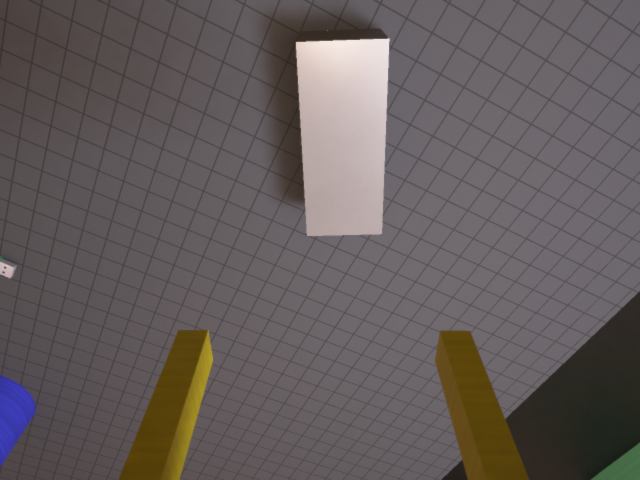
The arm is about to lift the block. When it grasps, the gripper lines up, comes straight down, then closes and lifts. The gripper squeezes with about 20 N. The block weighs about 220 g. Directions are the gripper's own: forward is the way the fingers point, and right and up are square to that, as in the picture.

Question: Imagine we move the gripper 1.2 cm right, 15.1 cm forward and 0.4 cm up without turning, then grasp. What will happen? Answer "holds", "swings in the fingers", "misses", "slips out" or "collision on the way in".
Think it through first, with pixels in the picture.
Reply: Open fingertips: [286, 153] and [403, 153]
Their height above the table: 4.8 cm
Way in: clear.
Between the pads: nothing. They close 0.3 cm short of it.
Answer: misses
